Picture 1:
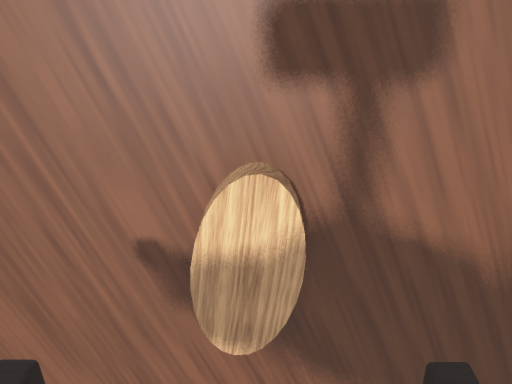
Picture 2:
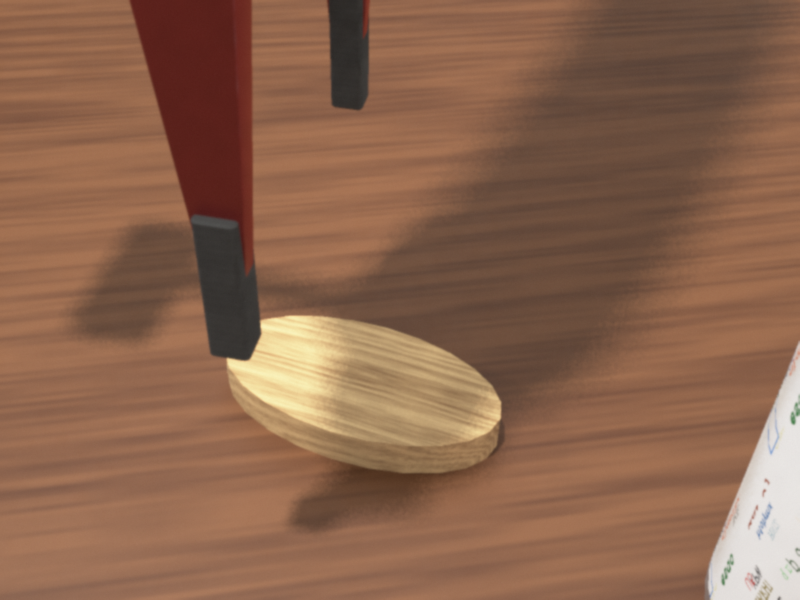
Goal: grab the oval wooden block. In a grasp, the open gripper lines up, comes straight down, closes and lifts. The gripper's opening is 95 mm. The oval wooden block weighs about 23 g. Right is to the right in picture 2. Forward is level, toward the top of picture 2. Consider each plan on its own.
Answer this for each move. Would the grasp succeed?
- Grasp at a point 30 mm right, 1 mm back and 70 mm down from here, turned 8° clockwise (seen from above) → Yes
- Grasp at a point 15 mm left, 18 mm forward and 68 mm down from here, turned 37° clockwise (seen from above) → No
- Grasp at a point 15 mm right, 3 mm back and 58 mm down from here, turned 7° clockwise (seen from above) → No
